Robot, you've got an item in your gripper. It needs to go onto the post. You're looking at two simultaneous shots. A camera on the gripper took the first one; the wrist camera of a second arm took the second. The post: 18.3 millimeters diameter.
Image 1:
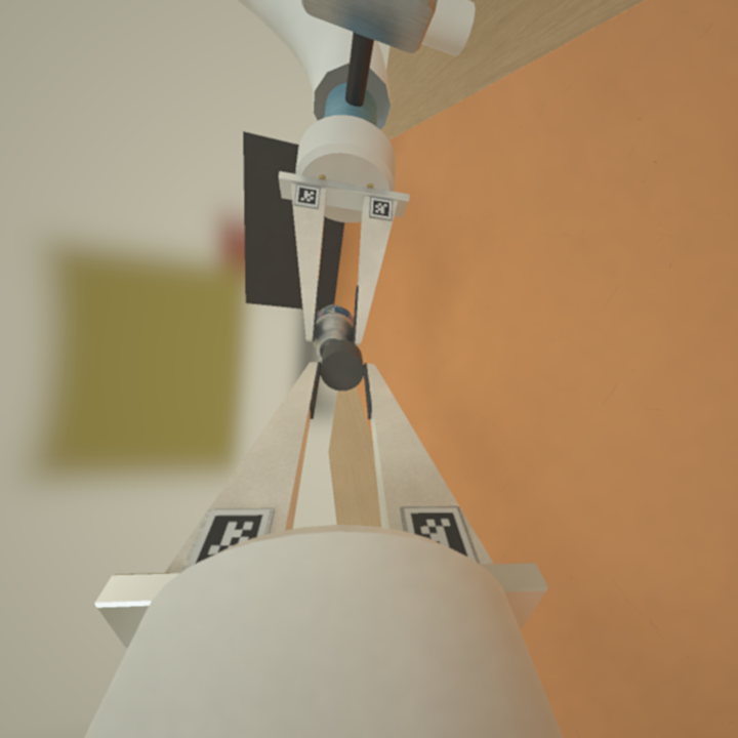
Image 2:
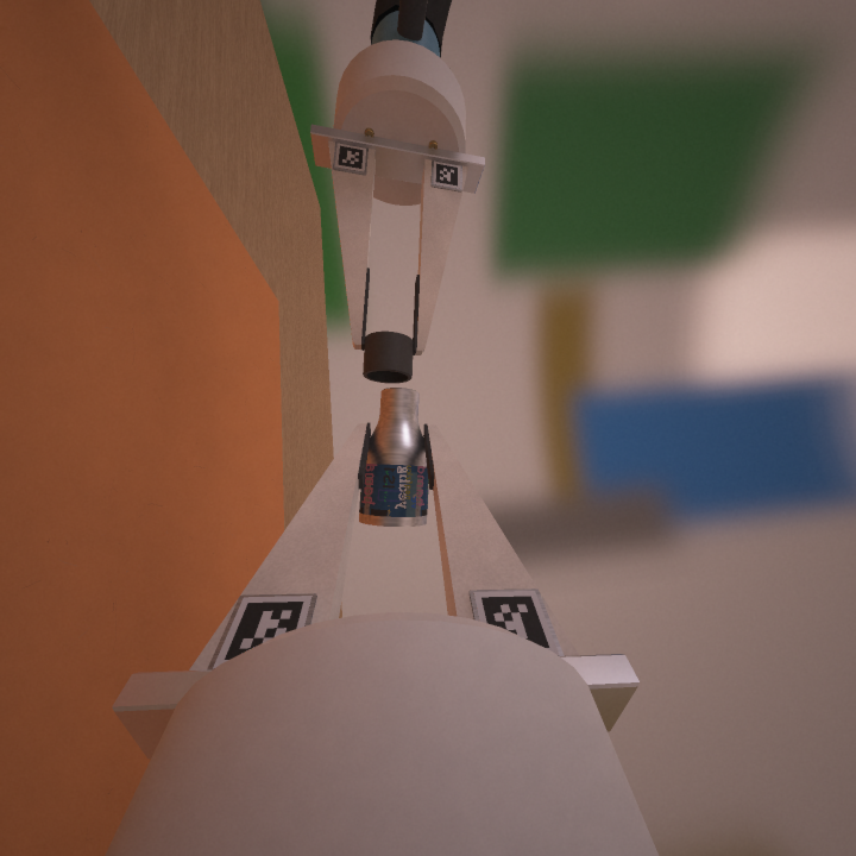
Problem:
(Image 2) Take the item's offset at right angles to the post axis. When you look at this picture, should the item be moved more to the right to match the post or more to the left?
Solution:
right
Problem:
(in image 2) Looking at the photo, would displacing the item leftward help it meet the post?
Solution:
No
